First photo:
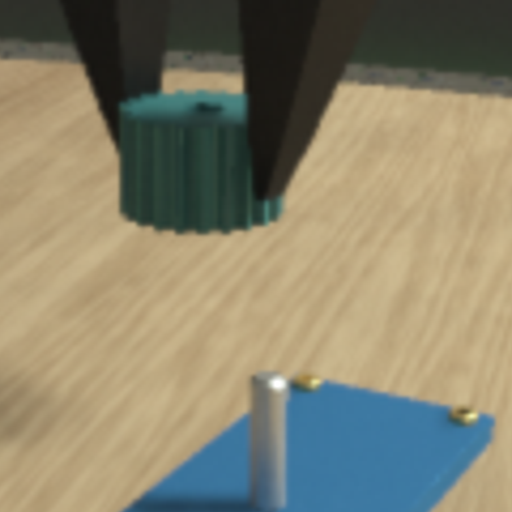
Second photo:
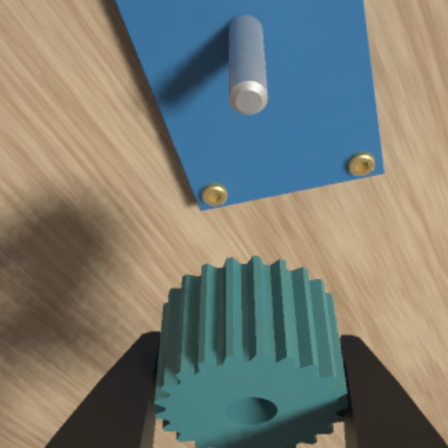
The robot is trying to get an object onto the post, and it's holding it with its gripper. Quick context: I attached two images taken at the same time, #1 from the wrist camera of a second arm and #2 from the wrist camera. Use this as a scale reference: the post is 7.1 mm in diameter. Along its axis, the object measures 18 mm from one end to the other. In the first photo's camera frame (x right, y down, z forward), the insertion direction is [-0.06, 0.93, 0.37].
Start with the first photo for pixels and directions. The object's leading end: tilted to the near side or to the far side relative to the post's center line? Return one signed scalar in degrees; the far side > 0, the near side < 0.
0
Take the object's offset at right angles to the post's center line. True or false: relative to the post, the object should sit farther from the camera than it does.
True
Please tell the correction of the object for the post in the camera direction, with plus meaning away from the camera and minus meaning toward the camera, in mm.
+12.4 mm
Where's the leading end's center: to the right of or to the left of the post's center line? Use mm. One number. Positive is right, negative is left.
-12.3
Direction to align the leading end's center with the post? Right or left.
right
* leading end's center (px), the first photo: (201,210)
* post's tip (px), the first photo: (268,375)
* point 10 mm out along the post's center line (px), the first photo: (269,325)
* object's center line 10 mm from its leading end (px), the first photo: (202,153)
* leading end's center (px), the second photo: (249,315)
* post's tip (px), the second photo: (248,101)
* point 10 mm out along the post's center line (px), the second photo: (249,133)
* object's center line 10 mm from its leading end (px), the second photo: (250,366)
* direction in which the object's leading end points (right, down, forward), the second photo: [-0.02, -0.73, 0.69]
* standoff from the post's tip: 35.8 mm
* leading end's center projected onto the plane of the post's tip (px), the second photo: (244,177)
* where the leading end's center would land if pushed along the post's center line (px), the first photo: (201,402)
